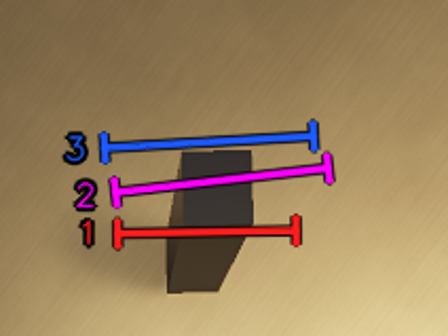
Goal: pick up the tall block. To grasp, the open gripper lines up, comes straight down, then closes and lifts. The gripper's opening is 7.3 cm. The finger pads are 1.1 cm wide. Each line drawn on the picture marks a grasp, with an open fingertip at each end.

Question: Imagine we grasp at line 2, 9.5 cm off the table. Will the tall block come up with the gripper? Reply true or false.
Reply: false
